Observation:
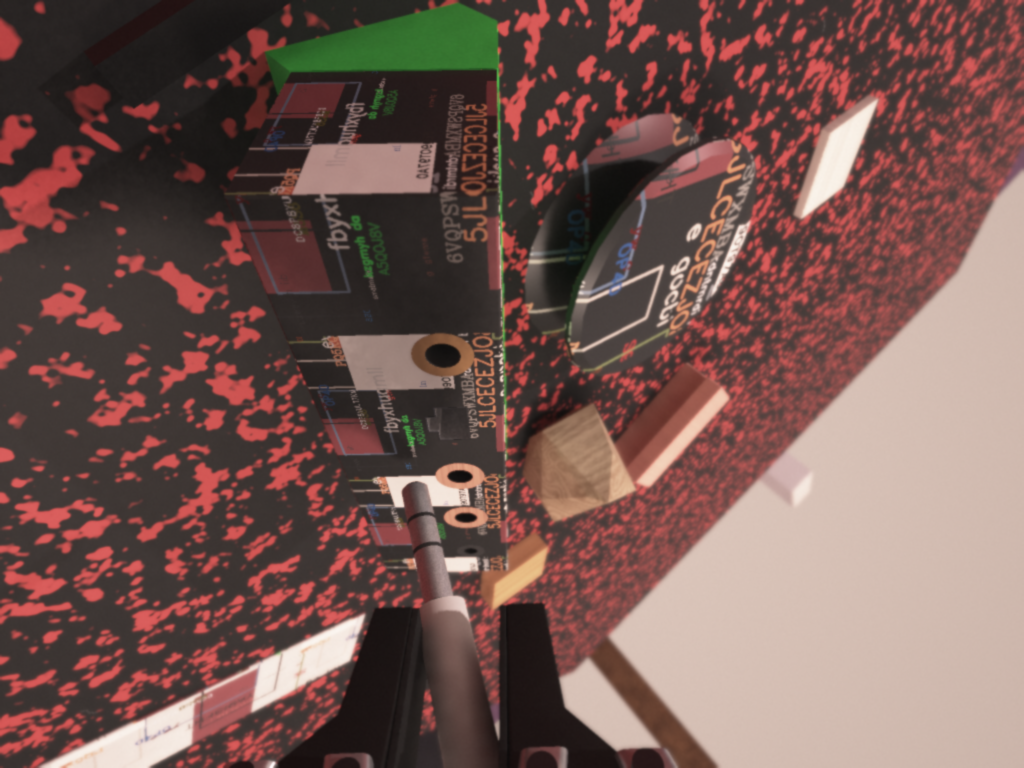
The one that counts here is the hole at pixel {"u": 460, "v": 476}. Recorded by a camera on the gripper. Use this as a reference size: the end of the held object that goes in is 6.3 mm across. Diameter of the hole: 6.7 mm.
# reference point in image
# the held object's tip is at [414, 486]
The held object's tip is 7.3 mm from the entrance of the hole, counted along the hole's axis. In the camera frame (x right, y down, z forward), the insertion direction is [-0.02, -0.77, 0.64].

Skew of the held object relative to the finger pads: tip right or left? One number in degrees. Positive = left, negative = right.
15
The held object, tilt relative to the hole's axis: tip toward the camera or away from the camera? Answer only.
away
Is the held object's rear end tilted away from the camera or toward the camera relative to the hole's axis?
toward
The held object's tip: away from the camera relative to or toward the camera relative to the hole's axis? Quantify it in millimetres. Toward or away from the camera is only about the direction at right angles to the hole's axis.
6 mm toward
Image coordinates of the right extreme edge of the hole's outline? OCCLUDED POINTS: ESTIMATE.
[472, 477]
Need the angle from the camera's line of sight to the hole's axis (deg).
59
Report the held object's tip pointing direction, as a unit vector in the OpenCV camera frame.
[-0.29, -0.74, 0.61]
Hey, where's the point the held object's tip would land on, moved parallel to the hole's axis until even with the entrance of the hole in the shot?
[416, 460]
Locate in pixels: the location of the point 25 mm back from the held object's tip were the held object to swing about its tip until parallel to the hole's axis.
[403, 589]
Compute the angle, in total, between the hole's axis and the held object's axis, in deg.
15
